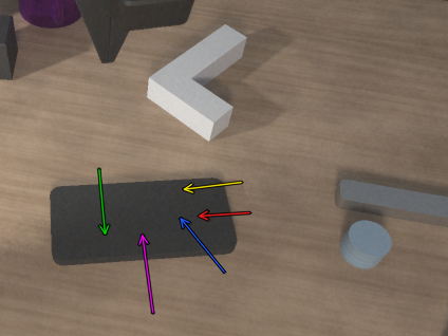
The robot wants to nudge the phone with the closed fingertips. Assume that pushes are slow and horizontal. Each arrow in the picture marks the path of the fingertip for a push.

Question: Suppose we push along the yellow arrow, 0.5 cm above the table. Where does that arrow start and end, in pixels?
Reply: From (241, 182) to (184, 189)

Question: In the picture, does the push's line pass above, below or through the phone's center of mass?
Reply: Above it

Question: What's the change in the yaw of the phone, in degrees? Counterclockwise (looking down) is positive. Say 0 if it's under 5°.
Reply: 7
